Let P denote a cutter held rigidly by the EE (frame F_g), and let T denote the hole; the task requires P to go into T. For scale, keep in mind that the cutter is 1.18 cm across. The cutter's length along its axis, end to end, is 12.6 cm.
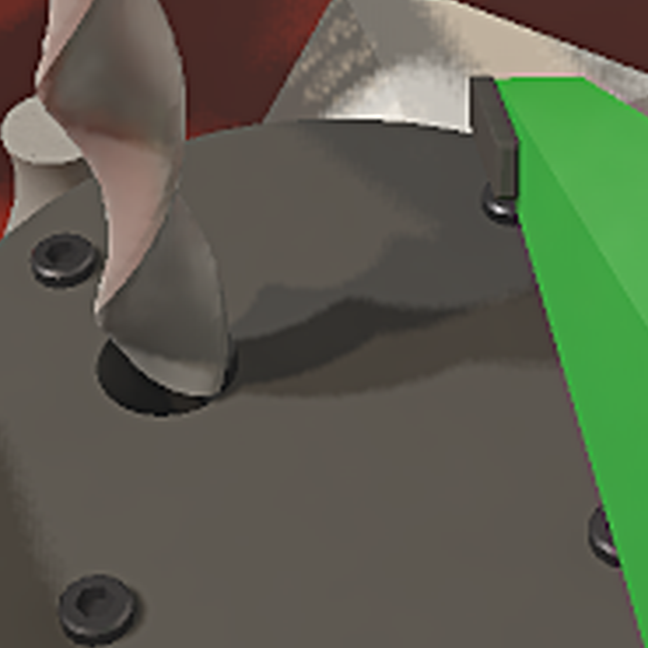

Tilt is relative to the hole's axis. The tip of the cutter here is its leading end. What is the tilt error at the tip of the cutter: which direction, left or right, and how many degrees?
Right, 3°

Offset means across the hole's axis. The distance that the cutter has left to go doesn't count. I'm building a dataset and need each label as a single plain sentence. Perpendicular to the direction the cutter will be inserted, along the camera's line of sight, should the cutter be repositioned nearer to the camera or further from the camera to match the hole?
It should be repositioned further from the camera.

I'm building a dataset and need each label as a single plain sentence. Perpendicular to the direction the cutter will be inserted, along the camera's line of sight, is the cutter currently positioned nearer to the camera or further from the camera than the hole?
It is positioned nearer to the camera.

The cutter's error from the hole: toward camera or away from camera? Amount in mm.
Toward camera, 1 mm.

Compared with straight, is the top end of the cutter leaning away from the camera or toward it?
Toward

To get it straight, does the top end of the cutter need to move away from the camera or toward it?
Away
